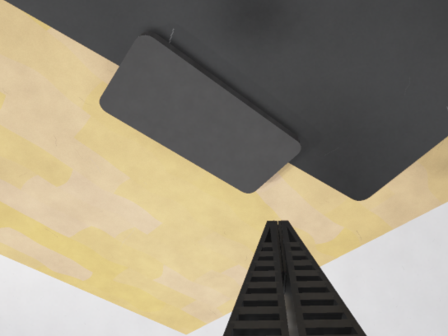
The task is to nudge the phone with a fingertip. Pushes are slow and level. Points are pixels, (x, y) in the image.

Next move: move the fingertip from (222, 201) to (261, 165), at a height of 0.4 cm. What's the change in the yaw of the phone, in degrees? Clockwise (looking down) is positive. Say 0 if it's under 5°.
-21
